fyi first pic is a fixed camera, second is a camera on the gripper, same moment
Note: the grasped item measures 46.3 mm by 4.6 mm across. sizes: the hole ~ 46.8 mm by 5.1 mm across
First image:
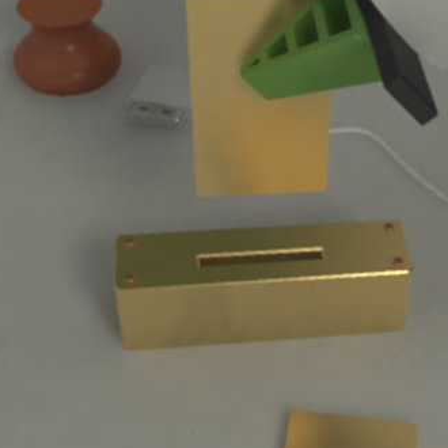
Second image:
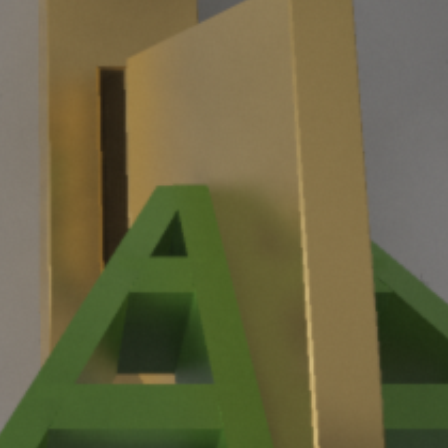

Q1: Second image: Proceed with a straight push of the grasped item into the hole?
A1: Yes. It's lined up and straight, so slide it straight in.
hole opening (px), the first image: [261, 257]
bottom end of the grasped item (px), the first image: [261, 190]
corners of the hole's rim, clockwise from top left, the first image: [198, 256], [321, 248], [323, 257], [199, 265]
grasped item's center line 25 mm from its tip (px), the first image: [261, 134]
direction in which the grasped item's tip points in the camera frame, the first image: [-0.05, 0.73, 0.69]
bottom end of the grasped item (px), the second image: [145, 207]
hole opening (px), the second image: [115, 190]
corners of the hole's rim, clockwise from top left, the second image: [99, 69], [125, 69], [131, 319], [104, 319]
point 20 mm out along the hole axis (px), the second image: [131, 199]
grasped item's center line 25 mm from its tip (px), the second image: [176, 227]
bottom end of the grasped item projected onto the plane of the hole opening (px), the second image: [116, 191]
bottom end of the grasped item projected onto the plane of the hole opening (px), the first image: [261, 256]
